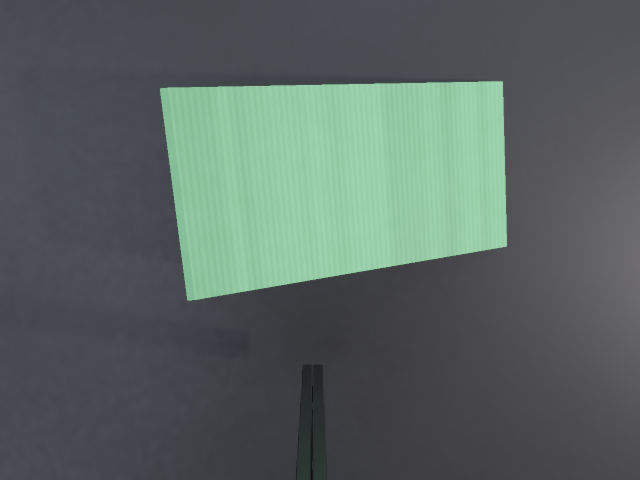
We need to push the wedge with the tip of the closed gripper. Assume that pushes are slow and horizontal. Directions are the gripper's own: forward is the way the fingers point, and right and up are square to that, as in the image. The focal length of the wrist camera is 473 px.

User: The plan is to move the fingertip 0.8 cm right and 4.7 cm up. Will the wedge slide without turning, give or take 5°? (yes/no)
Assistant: no
